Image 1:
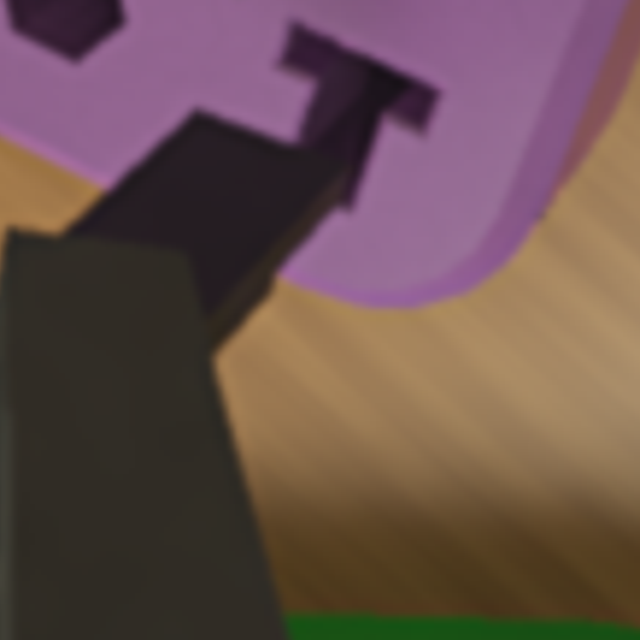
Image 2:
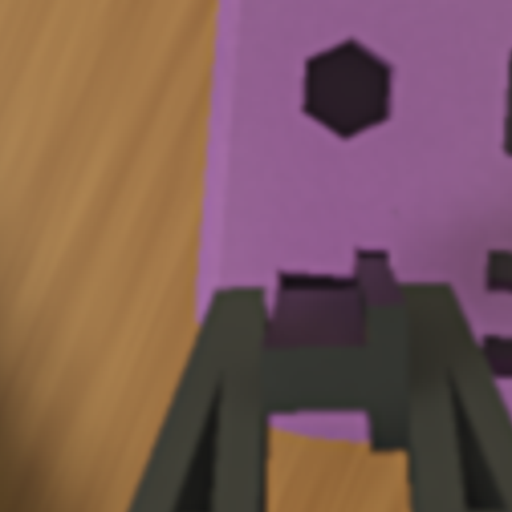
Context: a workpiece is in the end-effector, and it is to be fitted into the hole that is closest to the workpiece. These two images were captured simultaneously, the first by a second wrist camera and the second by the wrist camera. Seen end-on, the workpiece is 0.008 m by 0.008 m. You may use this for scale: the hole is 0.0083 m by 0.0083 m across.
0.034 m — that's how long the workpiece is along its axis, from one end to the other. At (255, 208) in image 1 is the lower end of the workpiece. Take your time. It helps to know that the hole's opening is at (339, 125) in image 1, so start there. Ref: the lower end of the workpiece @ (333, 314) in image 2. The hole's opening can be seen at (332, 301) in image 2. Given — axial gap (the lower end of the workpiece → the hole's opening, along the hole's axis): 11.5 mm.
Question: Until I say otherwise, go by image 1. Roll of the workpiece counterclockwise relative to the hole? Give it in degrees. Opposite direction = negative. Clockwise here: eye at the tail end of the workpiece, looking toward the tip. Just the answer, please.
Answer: 6

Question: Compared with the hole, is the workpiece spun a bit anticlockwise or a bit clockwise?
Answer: anticlockwise

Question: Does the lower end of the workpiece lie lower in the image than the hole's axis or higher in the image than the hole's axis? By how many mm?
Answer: 0 mm
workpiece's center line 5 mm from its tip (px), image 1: (216, 248)
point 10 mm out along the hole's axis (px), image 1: (269, 198)
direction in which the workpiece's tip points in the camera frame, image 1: [0.45, -0.30, 0.84]
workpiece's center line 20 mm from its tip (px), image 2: (334, 348)
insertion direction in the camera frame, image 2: [0.03, 0.03, 1.00]
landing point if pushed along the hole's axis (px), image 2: (333, 299)
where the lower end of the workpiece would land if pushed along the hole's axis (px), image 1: (337, 123)
